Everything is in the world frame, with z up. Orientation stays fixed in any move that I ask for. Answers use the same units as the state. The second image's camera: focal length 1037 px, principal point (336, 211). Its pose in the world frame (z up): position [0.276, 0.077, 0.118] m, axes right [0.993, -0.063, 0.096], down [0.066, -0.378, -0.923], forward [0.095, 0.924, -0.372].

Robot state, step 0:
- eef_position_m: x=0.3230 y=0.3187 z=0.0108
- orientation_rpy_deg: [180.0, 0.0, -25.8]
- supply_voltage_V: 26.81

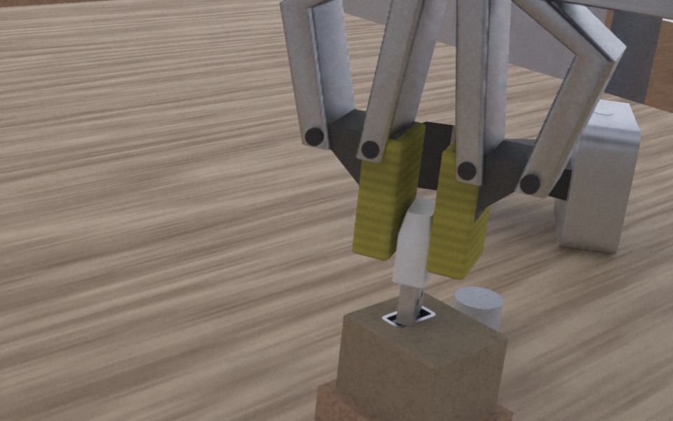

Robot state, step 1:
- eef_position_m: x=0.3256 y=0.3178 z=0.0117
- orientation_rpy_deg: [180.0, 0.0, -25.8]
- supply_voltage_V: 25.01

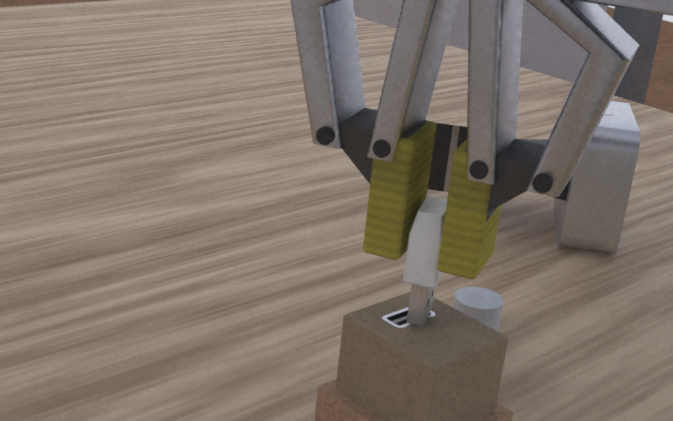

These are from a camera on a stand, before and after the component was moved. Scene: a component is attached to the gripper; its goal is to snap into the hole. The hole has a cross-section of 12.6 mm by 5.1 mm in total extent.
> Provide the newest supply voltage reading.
25.01 V
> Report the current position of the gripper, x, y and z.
x=0.3256 y=0.3178 z=0.0117
